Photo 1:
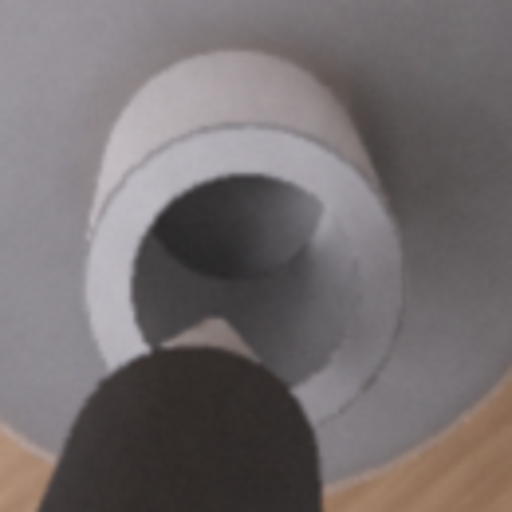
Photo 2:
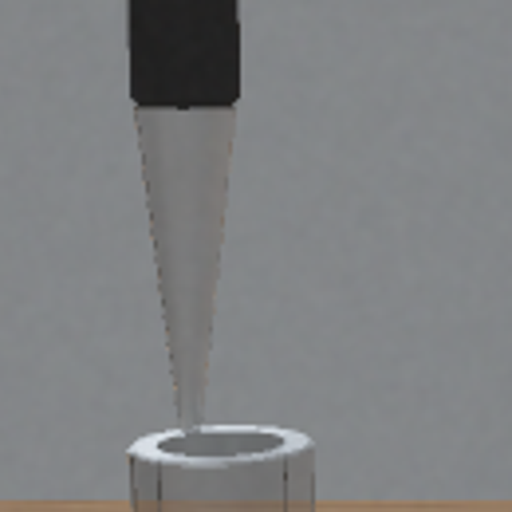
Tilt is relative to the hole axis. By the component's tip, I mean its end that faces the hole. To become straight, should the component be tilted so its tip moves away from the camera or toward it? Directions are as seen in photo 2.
It should be tilted so its tip moves away from the camera.
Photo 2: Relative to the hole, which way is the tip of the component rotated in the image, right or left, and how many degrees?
Left, 2 degrees
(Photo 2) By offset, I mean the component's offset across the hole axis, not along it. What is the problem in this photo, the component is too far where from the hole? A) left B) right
A
